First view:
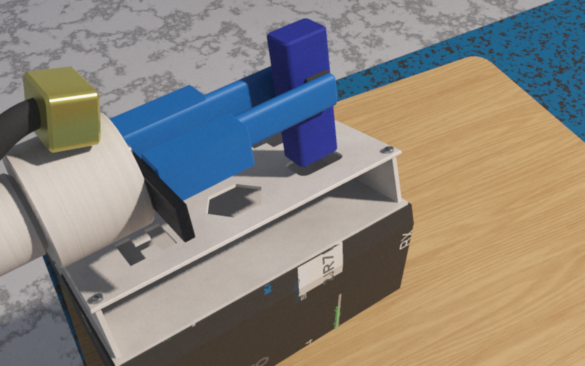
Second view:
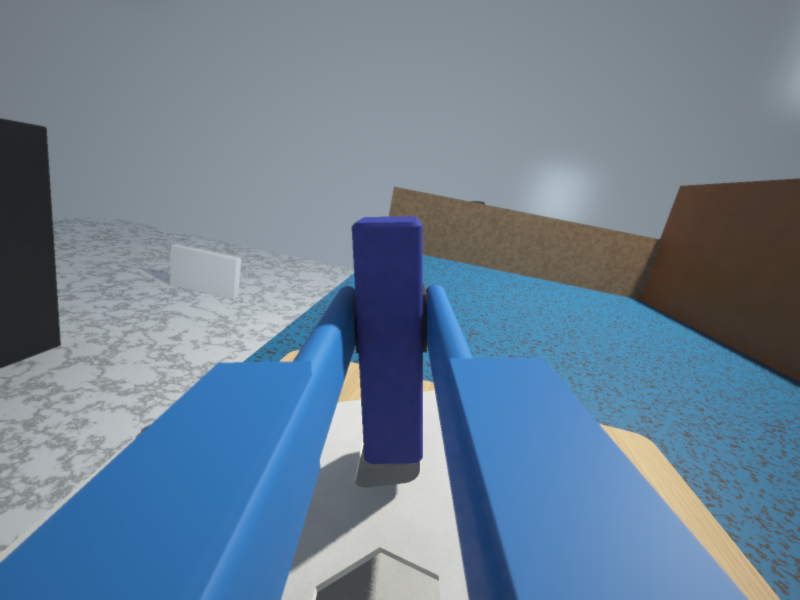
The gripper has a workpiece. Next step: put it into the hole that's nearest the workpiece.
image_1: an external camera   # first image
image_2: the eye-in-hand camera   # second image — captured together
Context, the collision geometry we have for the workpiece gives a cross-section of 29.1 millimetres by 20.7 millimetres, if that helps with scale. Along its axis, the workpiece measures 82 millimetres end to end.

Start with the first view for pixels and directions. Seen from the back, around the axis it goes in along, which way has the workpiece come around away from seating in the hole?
Counterclockwise
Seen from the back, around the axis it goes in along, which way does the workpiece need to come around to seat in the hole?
Clockwise
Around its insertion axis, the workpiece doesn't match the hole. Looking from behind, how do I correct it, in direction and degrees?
Clockwise by 2°
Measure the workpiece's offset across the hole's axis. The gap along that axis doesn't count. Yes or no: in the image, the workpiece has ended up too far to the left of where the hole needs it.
Yes
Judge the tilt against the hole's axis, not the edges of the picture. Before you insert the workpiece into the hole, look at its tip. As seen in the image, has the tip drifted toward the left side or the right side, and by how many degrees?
The left side, 4 degrees
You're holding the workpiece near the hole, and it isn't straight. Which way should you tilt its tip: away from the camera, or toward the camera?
toward
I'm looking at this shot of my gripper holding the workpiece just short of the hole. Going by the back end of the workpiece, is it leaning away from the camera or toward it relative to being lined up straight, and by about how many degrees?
Toward the camera, 7°
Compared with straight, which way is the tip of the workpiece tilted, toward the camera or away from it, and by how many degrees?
Away from the camera, 7°
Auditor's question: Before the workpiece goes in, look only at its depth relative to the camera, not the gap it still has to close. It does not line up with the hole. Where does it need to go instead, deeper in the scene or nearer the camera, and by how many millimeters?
Deeper in the scene, 4.5 mm
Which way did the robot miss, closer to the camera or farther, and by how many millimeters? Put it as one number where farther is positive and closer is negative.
-4.5 mm
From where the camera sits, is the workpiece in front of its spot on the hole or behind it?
in front
